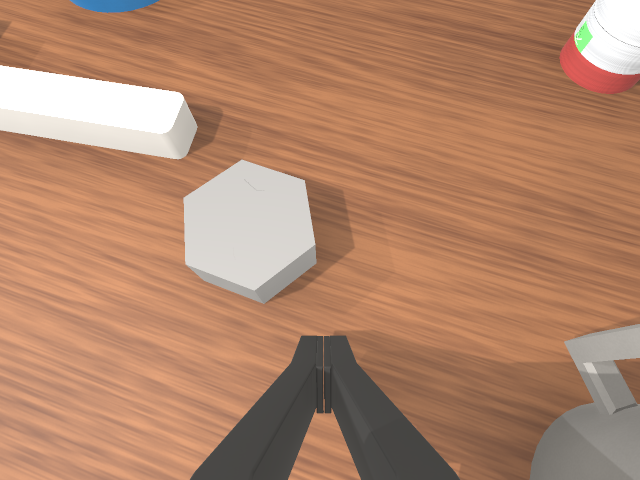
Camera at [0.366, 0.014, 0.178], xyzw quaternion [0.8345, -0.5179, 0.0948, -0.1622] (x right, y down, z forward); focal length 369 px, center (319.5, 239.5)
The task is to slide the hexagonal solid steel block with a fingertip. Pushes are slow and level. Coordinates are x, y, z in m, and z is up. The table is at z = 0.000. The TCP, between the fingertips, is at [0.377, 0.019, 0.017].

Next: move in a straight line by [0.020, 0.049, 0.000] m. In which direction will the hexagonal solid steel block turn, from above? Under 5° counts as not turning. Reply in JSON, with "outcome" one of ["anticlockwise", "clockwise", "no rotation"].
{"outcome": "clockwise"}

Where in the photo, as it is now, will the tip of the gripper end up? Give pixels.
[246, 264]
